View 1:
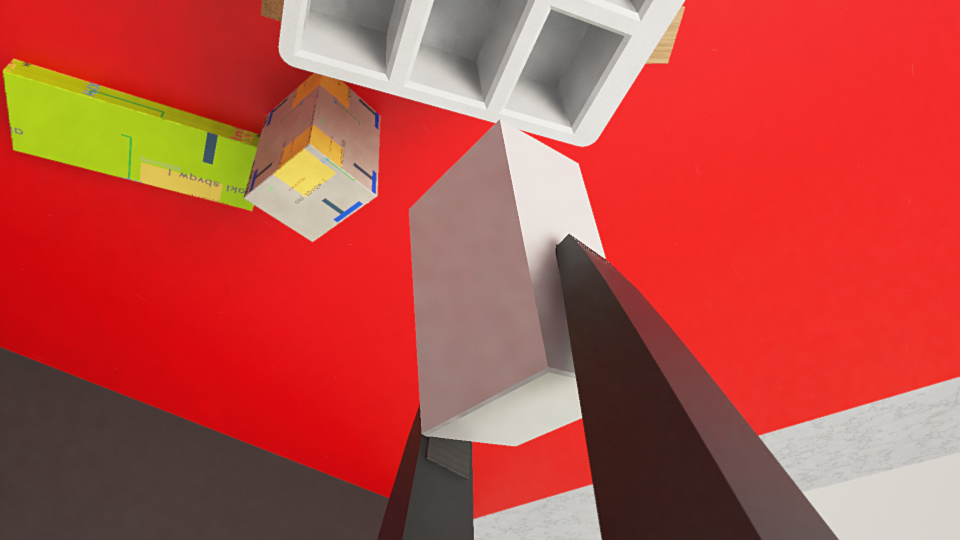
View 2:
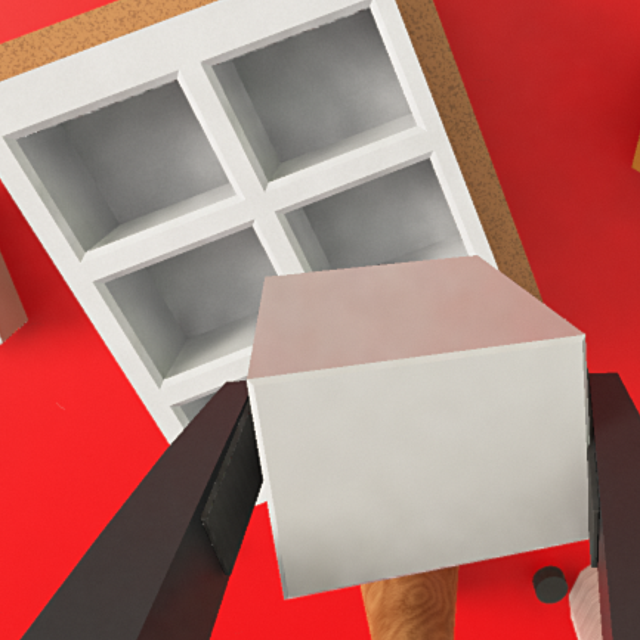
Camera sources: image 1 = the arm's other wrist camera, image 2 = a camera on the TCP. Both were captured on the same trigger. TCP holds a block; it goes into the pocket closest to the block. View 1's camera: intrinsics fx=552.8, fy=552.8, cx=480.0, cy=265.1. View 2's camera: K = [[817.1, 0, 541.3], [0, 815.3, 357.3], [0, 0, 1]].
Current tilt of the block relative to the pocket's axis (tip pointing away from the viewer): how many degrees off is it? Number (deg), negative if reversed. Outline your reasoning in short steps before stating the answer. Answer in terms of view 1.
If it were straight, the block would be seen about 41° from end-on
It's seen about 49° from end-on
Its back end leans 49 - 41 = 8° away from the viewer, so its tip points toward the viewer
Answer: -8
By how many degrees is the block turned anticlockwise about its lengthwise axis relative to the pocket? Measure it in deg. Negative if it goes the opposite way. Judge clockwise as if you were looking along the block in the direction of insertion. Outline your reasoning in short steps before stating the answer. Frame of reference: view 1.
Across its tip, its midline runs from [449, 222] to [539, 142]
Matched to the pocket, that would run from [466, 226] to [520, 135]
So it's rolled about 17° clockwise
Answer: -17
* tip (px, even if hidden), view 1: [491, 185]
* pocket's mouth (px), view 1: [465, 45]
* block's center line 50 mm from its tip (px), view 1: [515, 332]
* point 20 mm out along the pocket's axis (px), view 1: [470, 70]
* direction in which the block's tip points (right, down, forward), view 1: [-0.11, -0.83, 0.54]
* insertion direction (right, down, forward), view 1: [-0.10, -0.75, 0.66]
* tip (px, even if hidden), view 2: [382, 336]
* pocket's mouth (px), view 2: [380, 239]
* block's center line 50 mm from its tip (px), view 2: [414, 414]
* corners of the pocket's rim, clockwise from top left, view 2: [283, 215], [430, 158], [471, 261], [332, 315]
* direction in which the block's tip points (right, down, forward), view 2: [-0.28, -0.27, 0.92]
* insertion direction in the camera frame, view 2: [-0.19, -0.38, 0.91]
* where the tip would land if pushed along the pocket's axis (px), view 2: [379, 237]
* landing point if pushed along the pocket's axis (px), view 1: [467, 45]
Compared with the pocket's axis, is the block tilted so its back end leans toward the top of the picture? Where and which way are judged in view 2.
yes
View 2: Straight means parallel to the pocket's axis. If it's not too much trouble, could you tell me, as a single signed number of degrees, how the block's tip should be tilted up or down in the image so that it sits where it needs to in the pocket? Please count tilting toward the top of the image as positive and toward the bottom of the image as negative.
+6°
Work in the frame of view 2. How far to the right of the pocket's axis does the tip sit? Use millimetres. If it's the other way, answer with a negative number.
-0.4
